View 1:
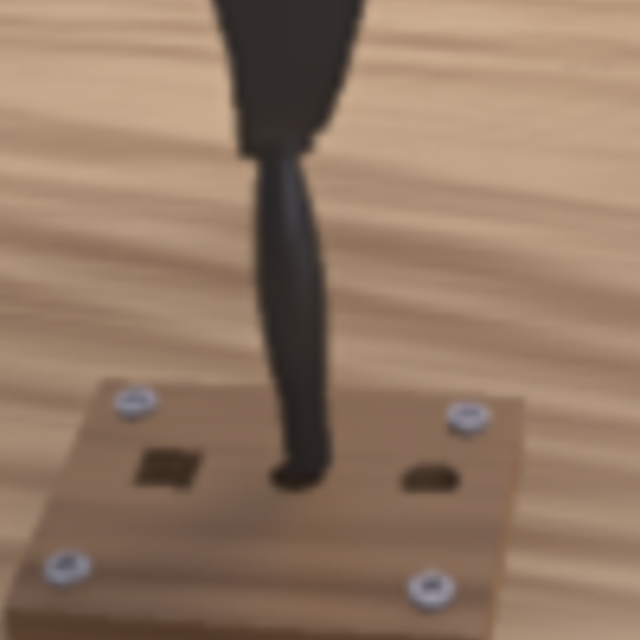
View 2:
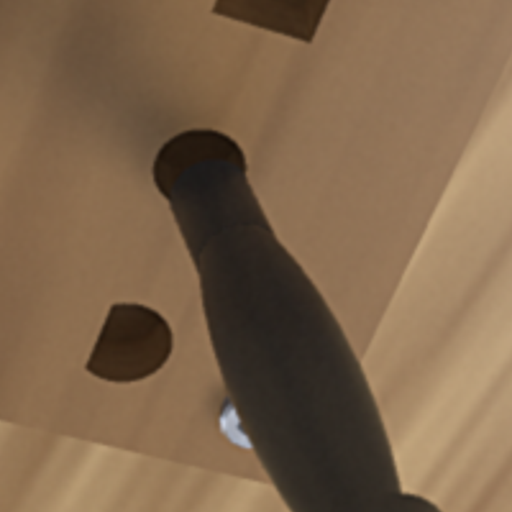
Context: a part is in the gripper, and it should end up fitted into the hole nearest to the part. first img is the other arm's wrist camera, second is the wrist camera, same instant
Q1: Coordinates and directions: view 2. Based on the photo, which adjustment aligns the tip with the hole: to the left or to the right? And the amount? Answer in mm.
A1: 0.4 mm left
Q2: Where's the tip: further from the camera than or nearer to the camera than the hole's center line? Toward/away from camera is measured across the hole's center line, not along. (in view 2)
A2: further
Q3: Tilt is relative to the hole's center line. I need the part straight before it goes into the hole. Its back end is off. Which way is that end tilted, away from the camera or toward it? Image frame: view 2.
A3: Away from the camera.
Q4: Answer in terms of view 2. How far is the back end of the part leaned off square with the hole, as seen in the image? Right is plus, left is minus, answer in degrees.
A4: 9°
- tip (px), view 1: [309, 465]
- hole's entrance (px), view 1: [297, 474]
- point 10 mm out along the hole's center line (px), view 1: [289, 396]
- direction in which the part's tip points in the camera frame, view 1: [0.05, 0.89, 0.45]
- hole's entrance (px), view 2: [199, 169]
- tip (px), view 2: [208, 193]
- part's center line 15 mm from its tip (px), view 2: [270, 328]
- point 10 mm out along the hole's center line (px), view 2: [211, 256]
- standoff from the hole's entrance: 0.6 mm
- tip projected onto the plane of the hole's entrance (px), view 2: [208, 188]
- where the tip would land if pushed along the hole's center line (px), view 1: [310, 469]
